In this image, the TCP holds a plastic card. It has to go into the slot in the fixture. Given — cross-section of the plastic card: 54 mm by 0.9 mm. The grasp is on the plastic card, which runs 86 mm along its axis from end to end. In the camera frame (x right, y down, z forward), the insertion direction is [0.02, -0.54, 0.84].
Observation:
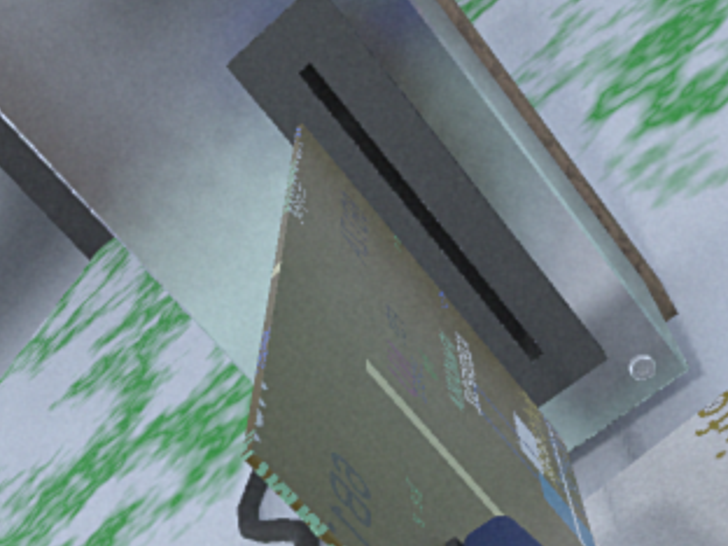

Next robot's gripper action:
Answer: It's lined up and straight, so push it straight in.
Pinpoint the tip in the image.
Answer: (439, 293)
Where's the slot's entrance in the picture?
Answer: (427, 221)
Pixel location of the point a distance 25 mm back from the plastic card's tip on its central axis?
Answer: (450, 373)
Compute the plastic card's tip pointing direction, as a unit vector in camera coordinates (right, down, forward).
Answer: [0.02, -0.54, 0.84]
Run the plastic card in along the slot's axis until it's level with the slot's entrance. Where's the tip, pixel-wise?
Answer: (428, 221)
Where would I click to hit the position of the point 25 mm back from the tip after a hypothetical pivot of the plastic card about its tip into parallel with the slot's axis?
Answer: (450, 373)
